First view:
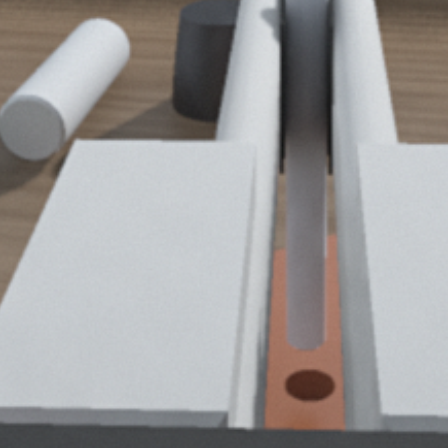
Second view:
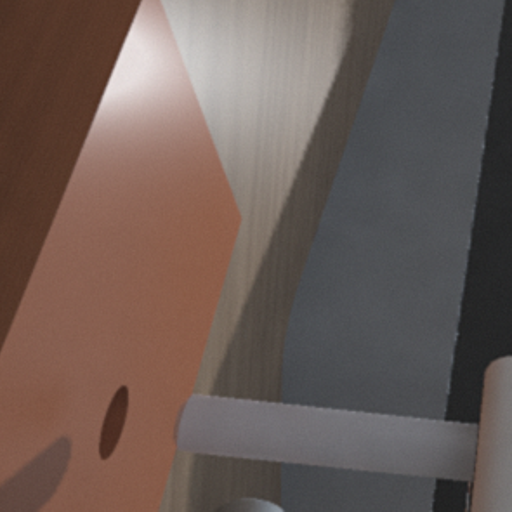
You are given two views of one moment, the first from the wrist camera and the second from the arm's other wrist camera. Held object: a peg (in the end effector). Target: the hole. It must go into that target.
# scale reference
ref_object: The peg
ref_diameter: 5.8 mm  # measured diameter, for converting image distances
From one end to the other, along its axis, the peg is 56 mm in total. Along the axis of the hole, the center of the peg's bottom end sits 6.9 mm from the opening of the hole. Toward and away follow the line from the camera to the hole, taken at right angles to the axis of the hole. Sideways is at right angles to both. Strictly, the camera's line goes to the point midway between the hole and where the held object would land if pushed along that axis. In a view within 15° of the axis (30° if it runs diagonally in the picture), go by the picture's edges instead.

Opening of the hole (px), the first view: (309, 385)
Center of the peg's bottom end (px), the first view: (305, 342)
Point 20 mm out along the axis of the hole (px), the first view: (310, 263)
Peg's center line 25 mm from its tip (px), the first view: (306, 186)
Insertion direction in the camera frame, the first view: [0.00, 0.97, 0.25]
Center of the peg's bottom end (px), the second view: (180, 421)
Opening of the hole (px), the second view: (114, 422)
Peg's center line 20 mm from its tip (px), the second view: (364, 441)
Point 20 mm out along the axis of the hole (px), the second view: (300, 441)
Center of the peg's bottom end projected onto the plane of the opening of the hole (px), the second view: (115, 415)
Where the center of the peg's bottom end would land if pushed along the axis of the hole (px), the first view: (305, 383)
